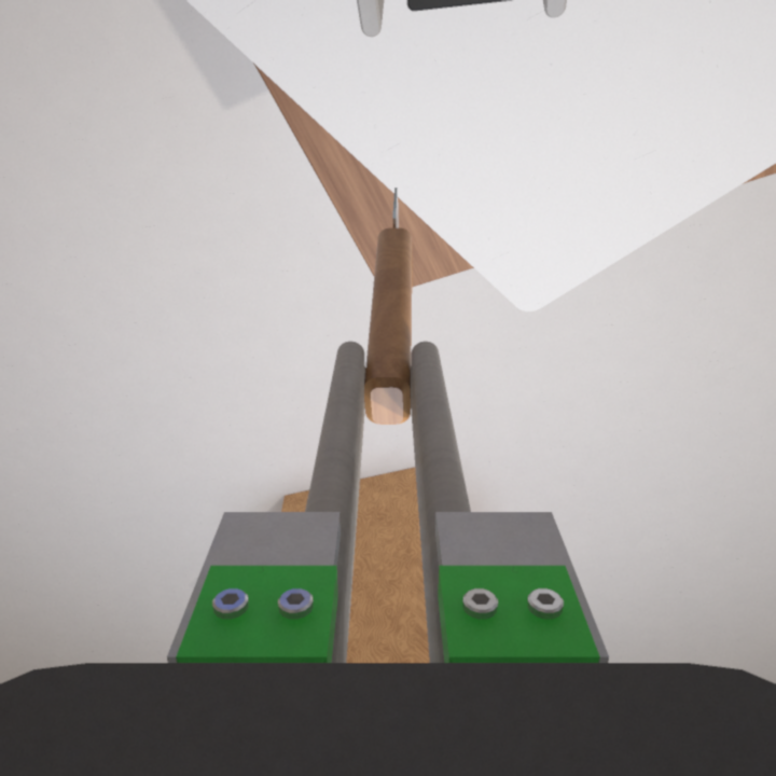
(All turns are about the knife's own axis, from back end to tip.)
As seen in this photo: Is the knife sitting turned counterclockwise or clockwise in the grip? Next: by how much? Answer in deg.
Counterclockwise, 2°
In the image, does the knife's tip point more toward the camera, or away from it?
Away
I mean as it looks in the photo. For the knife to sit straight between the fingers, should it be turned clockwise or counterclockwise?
Clockwise
